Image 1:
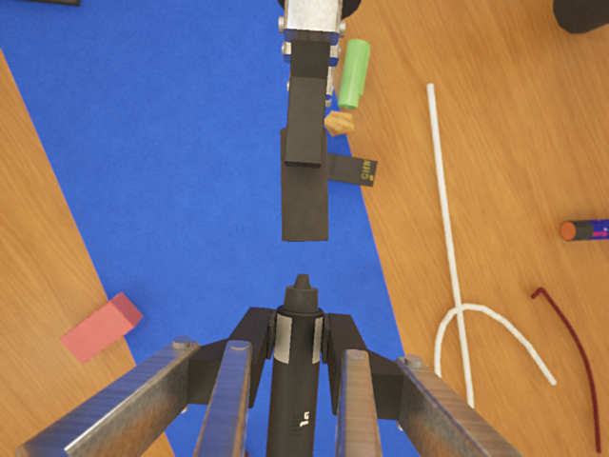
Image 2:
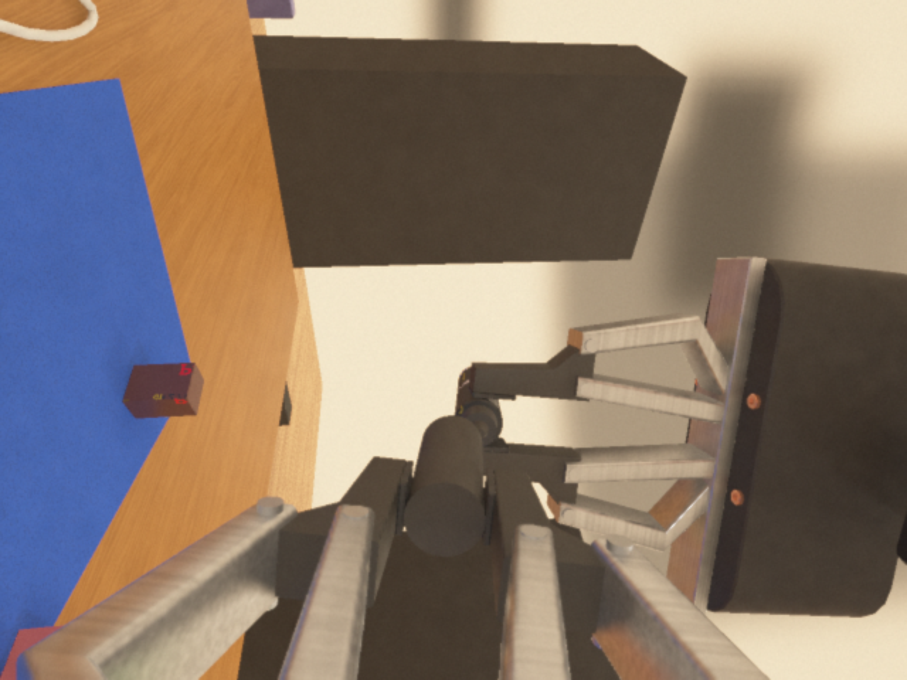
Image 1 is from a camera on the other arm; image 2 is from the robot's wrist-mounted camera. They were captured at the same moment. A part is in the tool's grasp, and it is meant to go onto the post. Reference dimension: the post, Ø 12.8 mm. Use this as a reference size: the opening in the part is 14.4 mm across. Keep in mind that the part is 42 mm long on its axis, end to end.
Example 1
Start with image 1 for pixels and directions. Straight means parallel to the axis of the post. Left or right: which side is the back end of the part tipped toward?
Left

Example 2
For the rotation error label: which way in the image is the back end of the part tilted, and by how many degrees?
Left, 5°

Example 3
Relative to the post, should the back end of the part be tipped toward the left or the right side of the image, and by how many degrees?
Toward the right side, 5 degrees

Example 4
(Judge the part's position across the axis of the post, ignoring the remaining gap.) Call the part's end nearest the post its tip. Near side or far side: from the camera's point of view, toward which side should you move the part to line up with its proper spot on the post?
Near side

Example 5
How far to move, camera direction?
8 mm toward the camera.
